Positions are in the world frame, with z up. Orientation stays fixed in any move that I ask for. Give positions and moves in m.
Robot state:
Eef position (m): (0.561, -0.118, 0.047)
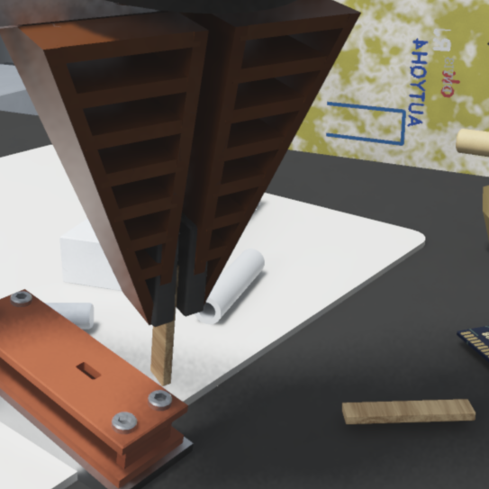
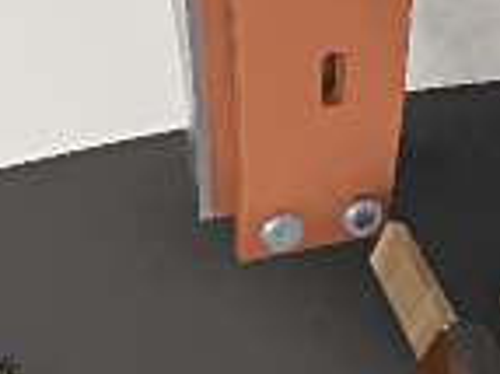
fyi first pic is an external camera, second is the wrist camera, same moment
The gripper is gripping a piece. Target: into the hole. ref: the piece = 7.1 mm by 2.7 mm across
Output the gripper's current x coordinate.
0.561

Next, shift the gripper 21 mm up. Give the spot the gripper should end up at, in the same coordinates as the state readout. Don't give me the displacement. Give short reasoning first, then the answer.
Now at (0.561, -0.118, 0.047)
Move by (0.000, 0.000, 0.021)
x: 0.561 + 0.000 = 0.561
y: -0.118 + 0.000 = -0.118
z: 0.047 + 0.021 = 0.068
So: (0.561, -0.118, 0.068)
